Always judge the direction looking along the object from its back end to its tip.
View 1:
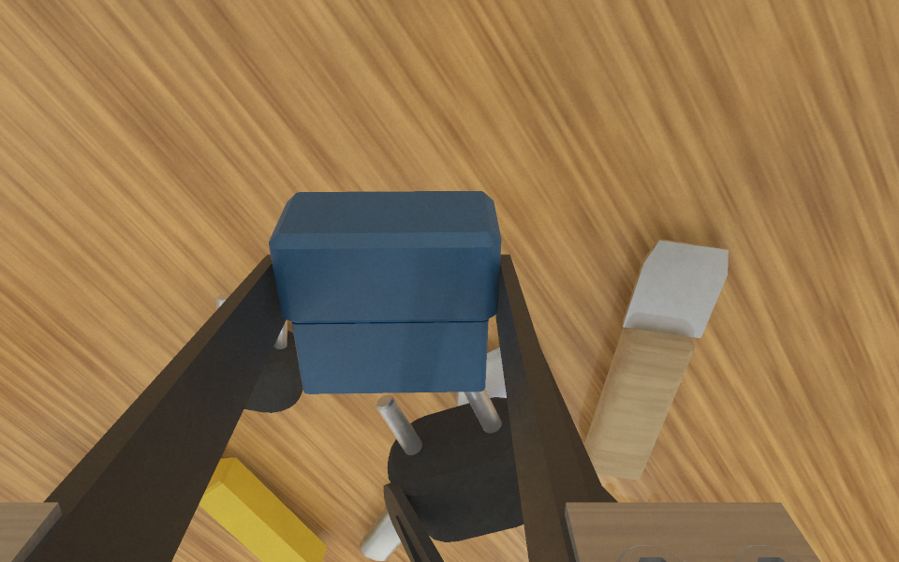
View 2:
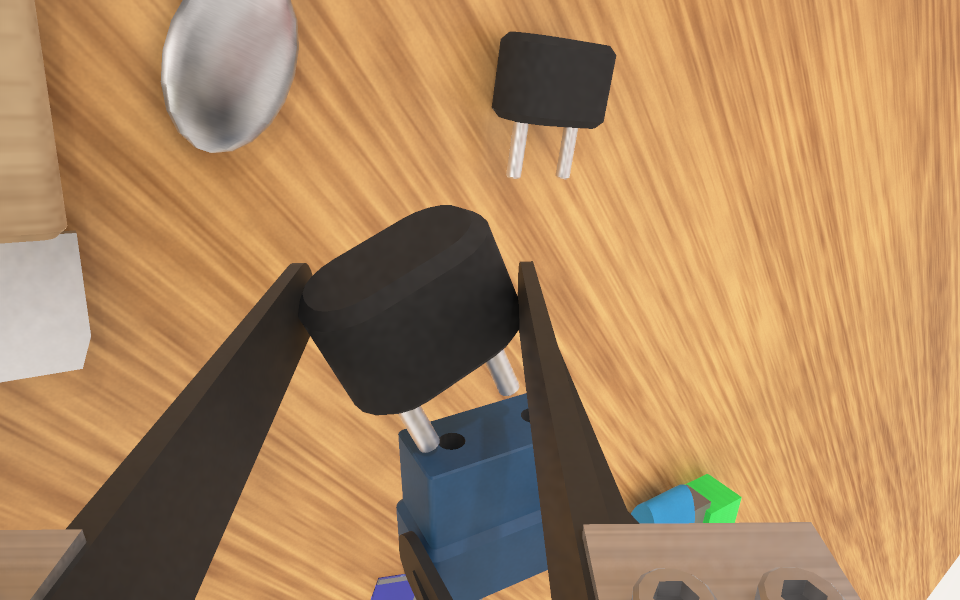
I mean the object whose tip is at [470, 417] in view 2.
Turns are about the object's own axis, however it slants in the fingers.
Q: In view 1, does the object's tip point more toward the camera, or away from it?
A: Toward

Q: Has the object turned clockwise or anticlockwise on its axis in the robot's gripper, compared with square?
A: Anticlockwise
